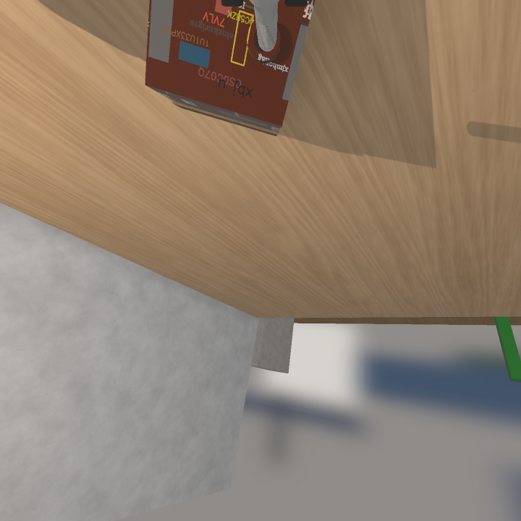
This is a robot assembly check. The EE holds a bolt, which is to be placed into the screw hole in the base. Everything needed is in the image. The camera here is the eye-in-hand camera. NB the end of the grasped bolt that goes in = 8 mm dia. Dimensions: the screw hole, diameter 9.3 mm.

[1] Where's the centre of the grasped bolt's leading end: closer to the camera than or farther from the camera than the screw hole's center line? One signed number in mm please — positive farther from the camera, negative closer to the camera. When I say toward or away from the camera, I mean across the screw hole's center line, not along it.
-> -8.8

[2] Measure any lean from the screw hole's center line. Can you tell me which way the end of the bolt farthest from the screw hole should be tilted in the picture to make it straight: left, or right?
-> Right

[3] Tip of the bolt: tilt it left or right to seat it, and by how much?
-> Left by 2°

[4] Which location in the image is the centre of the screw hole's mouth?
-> [263, 39]

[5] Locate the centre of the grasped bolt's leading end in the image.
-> [267, 40]

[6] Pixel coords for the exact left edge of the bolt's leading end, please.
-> [258, 39]

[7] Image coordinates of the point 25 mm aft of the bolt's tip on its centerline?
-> [266, 9]

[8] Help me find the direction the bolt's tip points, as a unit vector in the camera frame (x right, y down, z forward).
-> [0.04, -0.41, 0.91]

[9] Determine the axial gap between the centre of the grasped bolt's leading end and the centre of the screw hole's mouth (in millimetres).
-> 26.1 mm
